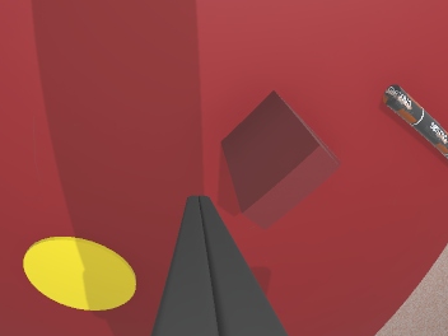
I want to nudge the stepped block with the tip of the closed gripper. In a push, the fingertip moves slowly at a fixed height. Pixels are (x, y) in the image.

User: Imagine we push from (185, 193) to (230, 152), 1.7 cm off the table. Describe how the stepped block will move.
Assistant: It slides, and turns clockwise by about 15° (seen from above).
